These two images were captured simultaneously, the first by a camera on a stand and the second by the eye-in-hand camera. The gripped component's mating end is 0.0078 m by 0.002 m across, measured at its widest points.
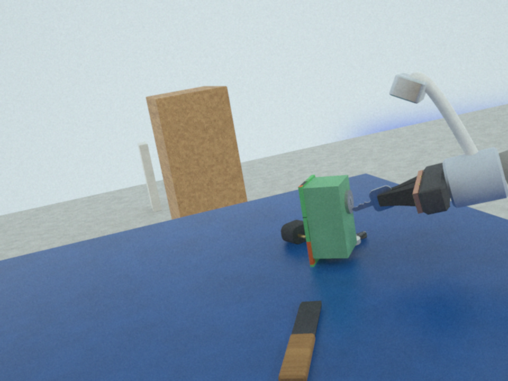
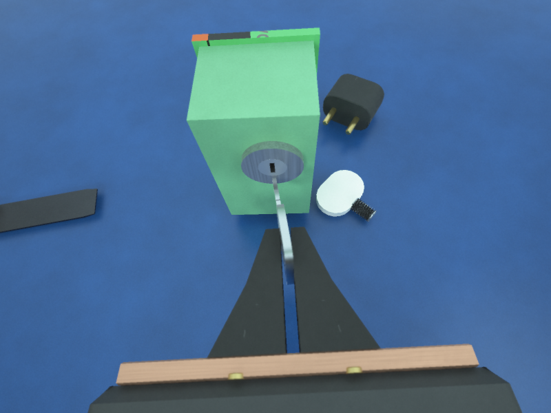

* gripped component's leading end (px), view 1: (352, 209)
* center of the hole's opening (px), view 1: (350, 201)
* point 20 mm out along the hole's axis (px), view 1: (367, 200)
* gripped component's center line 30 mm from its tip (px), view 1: (375, 201)
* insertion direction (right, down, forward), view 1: [-0.91, 0.06, 0.41]
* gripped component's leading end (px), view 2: (274, 179)
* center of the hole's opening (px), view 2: (272, 167)
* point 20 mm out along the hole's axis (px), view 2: (272, 205)
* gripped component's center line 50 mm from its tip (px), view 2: (289, 267)
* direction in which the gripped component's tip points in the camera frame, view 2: [-0.12, -0.75, 0.65]
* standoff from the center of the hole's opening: 0.0005 m
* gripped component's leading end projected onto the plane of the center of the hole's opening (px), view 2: (274, 178)
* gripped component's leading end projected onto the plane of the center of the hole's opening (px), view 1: (351, 209)
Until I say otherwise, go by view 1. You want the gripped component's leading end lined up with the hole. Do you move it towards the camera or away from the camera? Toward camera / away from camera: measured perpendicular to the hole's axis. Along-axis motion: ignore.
towards
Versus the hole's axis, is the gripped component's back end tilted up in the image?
yes
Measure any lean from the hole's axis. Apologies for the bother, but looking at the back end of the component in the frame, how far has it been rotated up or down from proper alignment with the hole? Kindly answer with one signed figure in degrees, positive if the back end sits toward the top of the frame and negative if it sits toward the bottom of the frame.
+17°
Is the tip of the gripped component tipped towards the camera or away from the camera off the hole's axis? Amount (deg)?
towards, 3°
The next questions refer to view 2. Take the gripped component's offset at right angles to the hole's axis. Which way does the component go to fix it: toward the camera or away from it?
Toward the camera, 10.0 mm.
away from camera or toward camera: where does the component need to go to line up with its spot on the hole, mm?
toward camera, 10.0 mm
